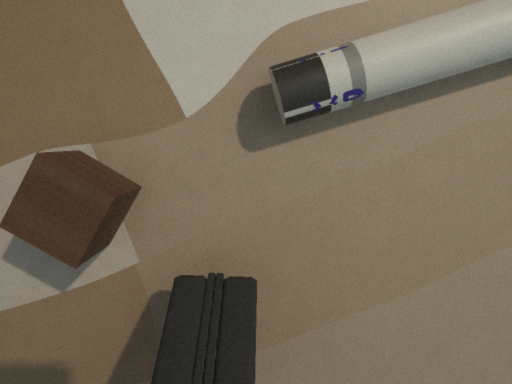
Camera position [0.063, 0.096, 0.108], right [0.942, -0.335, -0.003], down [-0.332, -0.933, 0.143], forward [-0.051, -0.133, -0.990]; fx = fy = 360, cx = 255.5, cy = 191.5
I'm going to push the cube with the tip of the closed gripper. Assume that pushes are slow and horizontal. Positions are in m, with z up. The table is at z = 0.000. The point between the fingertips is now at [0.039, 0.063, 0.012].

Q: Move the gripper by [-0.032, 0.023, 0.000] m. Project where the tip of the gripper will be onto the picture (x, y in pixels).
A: [80, 245]

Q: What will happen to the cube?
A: It slides, and turns clockwise by about 45° (seen from above).

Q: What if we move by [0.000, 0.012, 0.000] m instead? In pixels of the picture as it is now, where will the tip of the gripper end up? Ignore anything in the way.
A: [201, 243]

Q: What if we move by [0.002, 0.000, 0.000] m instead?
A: [224, 280]

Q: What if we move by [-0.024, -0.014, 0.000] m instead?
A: [155, 354]

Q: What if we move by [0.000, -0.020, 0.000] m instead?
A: [241, 345]
